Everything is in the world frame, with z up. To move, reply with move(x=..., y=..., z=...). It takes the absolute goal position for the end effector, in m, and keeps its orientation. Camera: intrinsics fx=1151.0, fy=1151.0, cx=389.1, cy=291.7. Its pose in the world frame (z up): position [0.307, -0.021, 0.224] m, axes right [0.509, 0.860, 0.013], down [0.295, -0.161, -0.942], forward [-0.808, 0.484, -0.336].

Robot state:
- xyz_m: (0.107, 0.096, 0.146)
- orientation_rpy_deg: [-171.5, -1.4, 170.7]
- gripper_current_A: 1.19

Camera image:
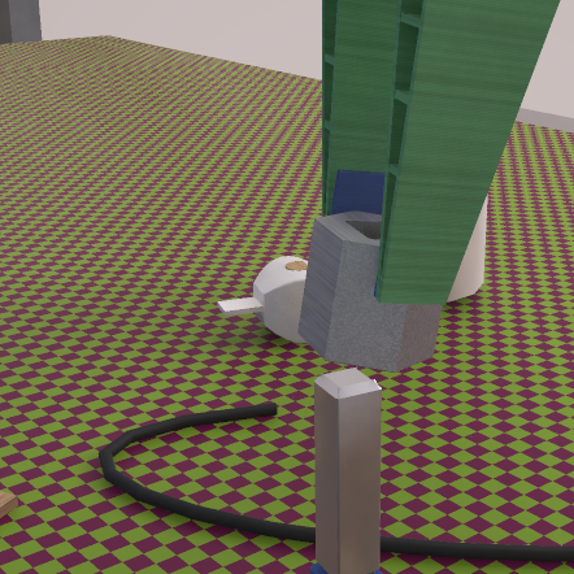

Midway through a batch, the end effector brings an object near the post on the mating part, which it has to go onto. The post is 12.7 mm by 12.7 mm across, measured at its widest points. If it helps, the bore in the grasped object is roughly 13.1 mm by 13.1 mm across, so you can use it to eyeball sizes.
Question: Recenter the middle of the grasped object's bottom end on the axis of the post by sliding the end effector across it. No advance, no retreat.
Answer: move(x=0.082, y=0.105, z=0.146)
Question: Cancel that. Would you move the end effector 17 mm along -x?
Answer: move(x=0.090, y=0.096, z=0.146)
